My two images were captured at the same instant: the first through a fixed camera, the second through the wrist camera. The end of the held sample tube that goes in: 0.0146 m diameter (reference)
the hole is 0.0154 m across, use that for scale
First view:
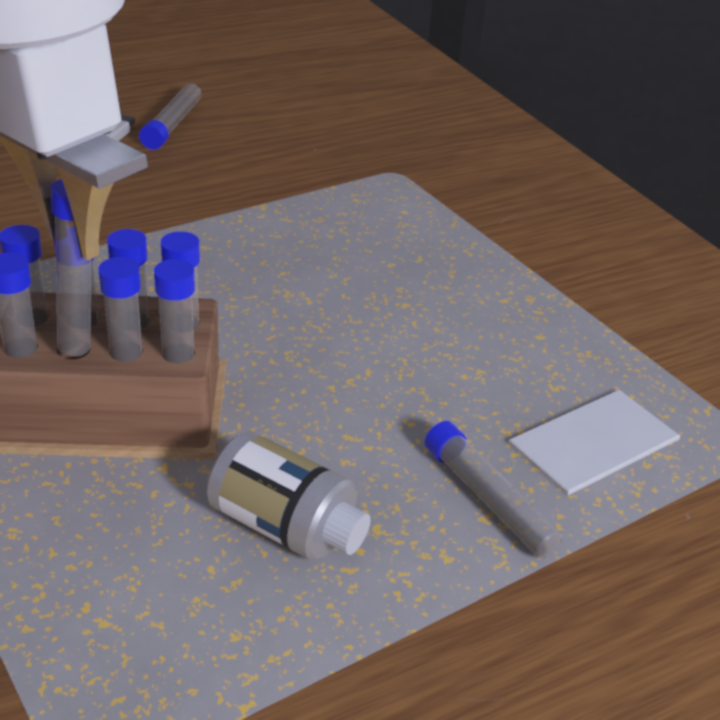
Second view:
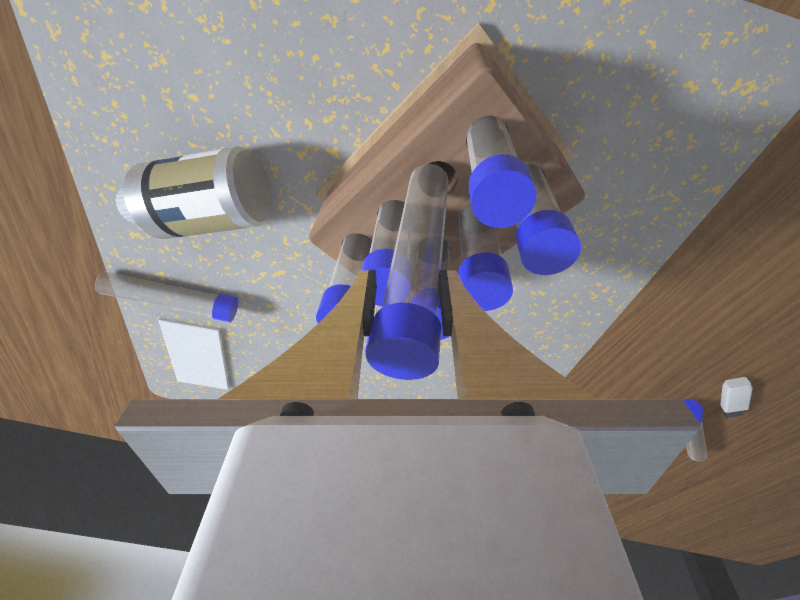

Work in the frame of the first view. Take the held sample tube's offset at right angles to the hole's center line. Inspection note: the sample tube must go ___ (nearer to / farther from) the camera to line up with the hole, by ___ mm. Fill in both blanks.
Farther from, 3.7 mm

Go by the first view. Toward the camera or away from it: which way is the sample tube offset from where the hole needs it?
Toward

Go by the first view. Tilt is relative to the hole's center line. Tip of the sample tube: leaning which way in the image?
Left

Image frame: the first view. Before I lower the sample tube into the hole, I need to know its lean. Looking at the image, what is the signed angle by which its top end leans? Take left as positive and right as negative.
-5°
